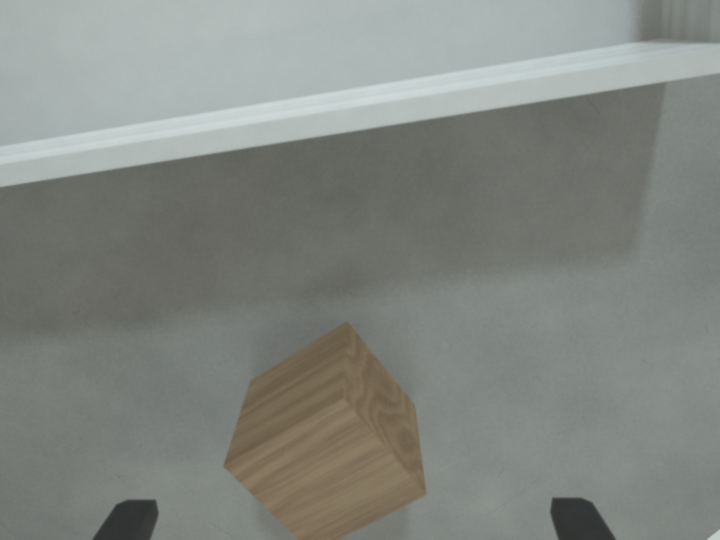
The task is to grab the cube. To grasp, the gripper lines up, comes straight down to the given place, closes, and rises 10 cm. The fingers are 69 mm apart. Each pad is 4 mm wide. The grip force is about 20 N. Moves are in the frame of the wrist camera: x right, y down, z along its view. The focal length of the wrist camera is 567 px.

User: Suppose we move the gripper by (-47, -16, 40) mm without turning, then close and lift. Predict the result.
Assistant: A finger hits the cube on the way in.

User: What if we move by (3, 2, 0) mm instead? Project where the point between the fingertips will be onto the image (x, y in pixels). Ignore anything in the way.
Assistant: (367, 517)

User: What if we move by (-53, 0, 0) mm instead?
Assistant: (49, 505)

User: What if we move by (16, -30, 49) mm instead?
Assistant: (418, 312)

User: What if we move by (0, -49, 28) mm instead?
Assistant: (354, 235)

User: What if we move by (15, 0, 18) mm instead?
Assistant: (428, 466)
